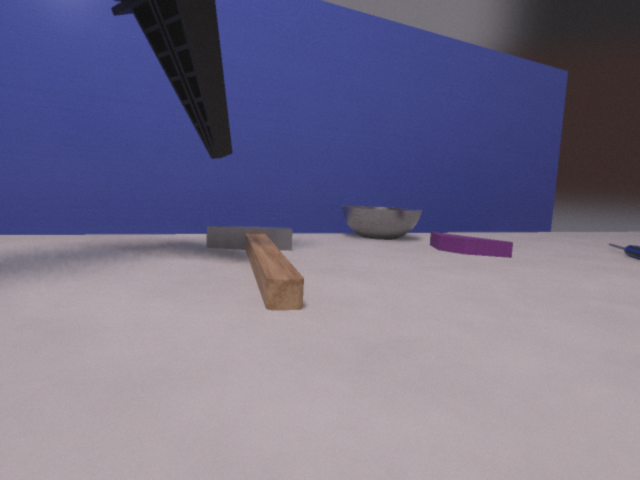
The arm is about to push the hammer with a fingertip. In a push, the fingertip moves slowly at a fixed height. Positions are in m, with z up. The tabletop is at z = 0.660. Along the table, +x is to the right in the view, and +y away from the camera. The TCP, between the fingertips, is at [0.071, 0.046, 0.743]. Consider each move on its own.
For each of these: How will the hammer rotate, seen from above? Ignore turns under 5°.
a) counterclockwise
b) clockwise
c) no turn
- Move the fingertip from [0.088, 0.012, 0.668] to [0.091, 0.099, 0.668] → a
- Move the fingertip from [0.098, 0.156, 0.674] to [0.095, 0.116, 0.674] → c
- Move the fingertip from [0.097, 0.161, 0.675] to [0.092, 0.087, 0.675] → c
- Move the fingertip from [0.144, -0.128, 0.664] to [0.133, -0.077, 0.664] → c
